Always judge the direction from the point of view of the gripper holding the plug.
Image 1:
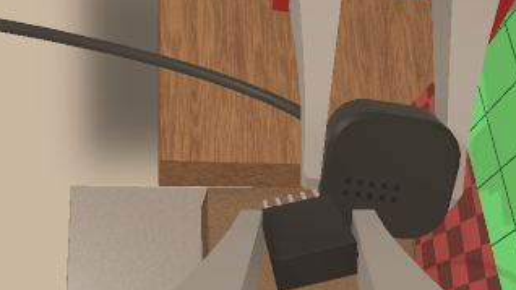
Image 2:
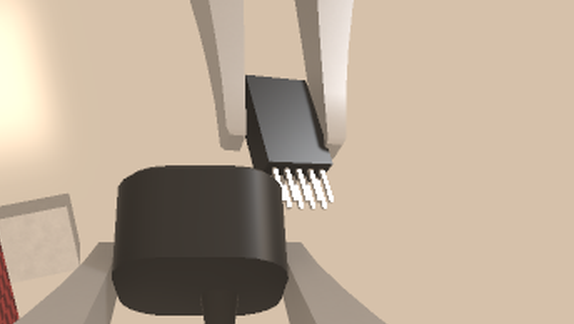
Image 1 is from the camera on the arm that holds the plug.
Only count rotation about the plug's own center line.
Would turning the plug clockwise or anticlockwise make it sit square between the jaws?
clockwise
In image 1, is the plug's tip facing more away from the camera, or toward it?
away
